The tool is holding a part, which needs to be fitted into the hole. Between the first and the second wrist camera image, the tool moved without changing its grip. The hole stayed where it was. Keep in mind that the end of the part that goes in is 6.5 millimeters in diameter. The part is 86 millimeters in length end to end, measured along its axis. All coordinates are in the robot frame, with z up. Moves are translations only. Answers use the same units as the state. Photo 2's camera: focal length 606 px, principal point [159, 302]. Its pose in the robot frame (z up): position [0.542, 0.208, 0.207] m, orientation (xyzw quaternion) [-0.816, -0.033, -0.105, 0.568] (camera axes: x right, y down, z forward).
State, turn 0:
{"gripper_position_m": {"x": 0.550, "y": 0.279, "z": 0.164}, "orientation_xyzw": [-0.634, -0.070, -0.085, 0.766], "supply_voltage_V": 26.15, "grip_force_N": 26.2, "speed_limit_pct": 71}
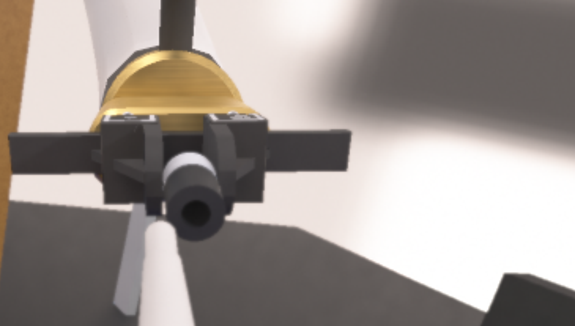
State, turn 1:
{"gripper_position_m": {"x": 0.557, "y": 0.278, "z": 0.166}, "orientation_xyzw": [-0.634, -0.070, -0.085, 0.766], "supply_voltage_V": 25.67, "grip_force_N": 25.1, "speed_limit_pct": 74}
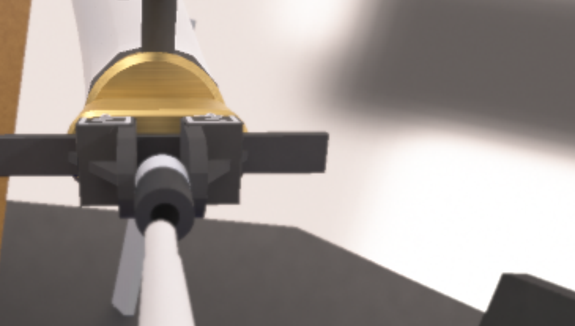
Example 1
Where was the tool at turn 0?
{"x": 0.550, "y": 0.279, "z": 0.164}
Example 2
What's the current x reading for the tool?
0.557 m
